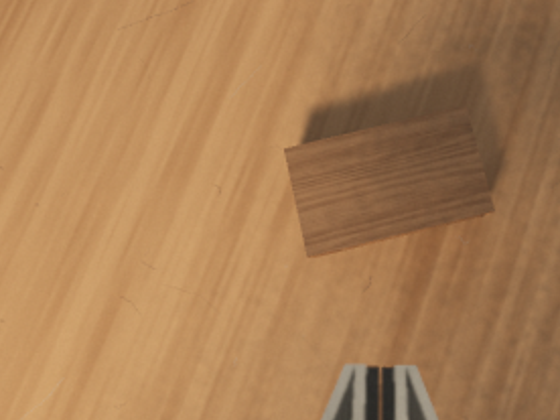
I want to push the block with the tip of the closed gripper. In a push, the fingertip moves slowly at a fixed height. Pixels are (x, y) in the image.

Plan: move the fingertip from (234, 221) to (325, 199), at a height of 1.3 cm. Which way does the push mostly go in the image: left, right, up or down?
right

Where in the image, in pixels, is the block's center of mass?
(387, 184)

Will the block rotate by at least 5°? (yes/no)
no
